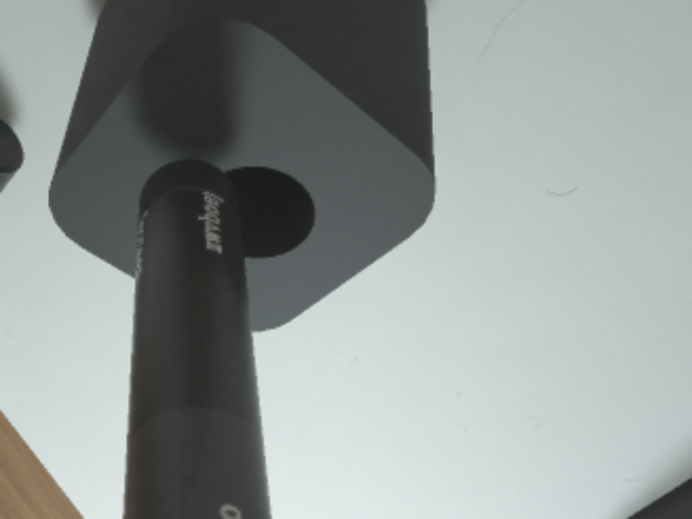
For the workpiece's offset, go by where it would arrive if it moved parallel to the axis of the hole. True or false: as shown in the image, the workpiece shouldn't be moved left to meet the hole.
True

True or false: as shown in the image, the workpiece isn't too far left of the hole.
False

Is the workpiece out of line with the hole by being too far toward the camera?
Yes

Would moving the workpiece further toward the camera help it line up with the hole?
No

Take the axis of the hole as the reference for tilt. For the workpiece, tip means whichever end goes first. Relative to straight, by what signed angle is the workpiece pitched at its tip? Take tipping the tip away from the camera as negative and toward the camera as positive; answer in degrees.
-13°

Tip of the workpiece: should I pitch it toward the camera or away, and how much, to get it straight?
Toward, 13°

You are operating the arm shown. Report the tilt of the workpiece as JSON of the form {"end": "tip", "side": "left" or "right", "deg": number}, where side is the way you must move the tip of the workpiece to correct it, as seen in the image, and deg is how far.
{"end": "tip", "side": "right", "deg": 6}

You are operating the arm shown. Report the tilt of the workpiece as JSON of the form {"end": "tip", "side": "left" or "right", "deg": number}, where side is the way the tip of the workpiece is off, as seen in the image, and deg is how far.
{"end": "tip", "side": "left", "deg": 6}
